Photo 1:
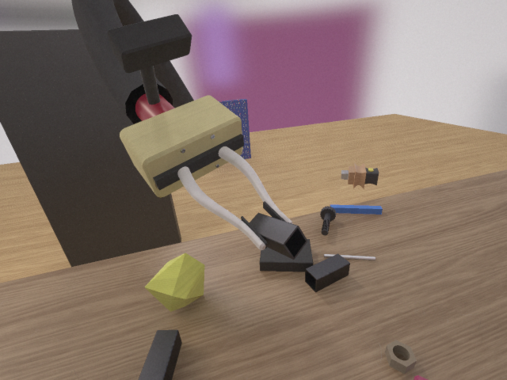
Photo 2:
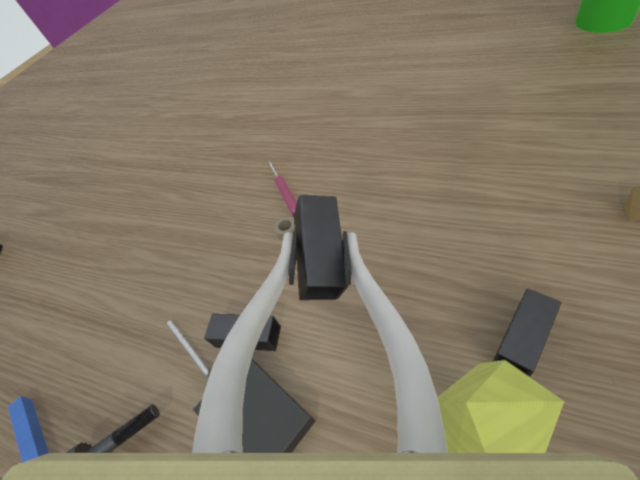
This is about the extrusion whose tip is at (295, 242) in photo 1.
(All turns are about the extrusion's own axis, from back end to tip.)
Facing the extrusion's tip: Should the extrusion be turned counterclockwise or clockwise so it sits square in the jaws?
Clockwise

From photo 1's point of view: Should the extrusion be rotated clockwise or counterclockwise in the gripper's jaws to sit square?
Clockwise

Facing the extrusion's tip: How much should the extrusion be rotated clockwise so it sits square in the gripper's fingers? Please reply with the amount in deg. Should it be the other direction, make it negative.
13
